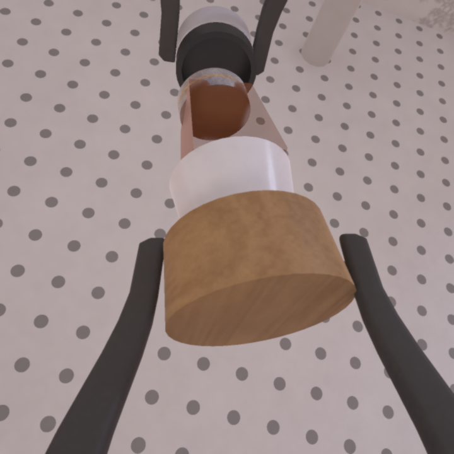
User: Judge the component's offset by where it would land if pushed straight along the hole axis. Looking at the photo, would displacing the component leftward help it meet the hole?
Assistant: No
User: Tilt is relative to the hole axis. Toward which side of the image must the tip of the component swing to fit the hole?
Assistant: Right
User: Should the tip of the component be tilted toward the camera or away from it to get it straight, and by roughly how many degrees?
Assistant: Away from the camera, 7.7°
